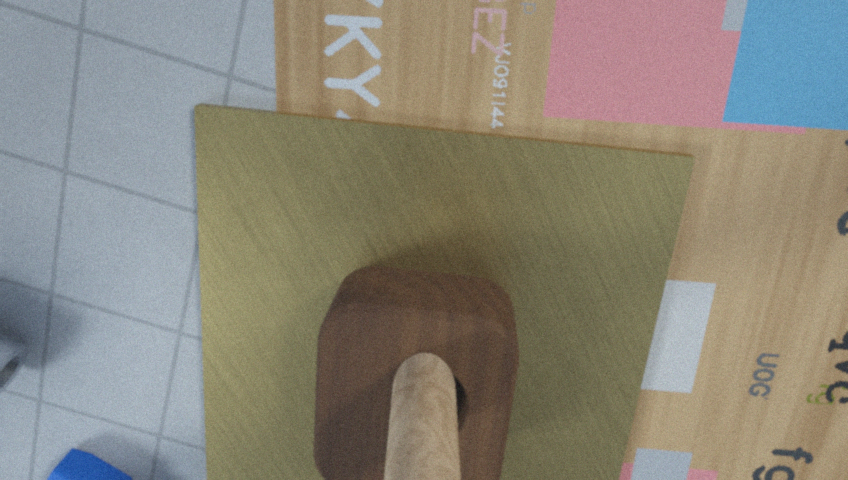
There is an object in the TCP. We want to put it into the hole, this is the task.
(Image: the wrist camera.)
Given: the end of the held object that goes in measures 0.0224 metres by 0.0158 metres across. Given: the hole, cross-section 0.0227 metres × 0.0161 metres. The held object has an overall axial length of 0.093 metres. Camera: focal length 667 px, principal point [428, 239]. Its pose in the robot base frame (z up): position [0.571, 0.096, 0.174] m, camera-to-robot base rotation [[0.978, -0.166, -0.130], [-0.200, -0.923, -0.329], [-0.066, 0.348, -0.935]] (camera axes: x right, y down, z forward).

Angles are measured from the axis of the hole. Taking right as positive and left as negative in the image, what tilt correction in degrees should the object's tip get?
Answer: 4°
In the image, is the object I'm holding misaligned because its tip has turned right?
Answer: No
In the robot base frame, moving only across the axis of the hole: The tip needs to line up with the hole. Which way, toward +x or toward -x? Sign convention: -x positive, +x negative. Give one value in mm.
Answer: -2
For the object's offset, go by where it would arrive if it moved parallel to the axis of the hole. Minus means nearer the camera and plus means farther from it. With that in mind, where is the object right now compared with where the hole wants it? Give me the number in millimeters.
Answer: -5 mm
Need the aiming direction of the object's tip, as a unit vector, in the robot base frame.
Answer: [-0.06, 0.02, -1.00]
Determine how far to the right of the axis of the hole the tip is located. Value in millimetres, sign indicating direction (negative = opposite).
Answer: -3
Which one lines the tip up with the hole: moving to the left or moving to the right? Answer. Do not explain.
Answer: right
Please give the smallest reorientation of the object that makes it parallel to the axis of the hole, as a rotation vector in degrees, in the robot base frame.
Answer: [-1, -3, 0]
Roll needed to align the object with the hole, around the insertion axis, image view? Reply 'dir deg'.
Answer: cw 4
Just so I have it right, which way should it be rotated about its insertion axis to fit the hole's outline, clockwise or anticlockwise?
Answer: Clockwise
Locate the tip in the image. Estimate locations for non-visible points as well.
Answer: [423, 391]
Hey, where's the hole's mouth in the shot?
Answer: [435, 409]
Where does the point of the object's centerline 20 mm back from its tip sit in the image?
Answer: [423, 441]
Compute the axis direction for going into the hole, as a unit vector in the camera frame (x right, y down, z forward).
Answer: [0.07, -0.35, 0.94]
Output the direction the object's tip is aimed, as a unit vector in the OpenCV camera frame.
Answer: [0.00, -0.35, 0.94]
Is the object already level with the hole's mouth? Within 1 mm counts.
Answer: yes
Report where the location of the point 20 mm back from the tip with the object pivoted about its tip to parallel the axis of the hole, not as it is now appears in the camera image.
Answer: [417, 441]
